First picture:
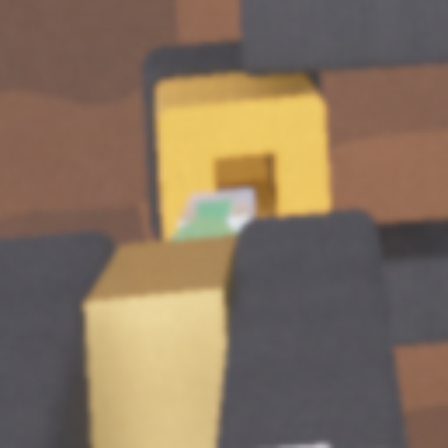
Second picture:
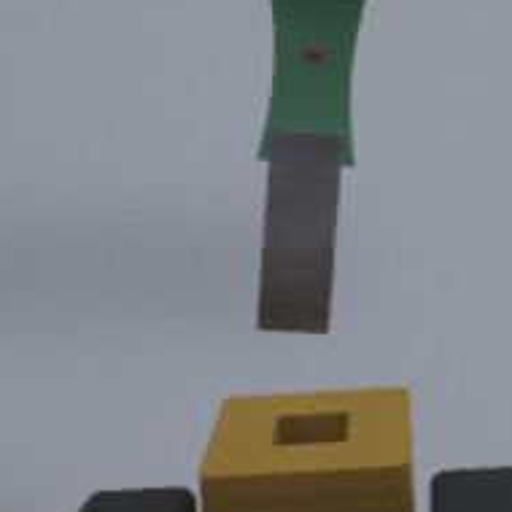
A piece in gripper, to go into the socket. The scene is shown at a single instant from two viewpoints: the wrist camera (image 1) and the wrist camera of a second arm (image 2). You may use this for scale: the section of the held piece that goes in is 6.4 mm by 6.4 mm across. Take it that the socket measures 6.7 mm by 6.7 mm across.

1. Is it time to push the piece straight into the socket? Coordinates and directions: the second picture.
Not yet. Tilt the piece's back end 7° left and 5° toward the camera, pivoting on its tip. Move the piece 0.9 mm right and 3.0 mm toward the camera. Then guide it straight in.
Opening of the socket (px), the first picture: (245, 186)
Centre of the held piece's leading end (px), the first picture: (224, 222)
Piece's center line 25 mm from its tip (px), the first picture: (210, 269)
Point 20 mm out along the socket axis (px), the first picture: (260, 238)
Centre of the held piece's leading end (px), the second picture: (294, 324)
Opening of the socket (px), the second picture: (311, 428)
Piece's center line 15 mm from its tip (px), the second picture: (306, 162)
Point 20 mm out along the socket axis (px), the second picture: (298, 213)
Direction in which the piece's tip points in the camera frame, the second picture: [-0.08, 1.00, 0.03]
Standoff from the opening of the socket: 8.9 mm
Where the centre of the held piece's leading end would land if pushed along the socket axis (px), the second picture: (300, 416)
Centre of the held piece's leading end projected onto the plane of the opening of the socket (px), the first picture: (220, 200)
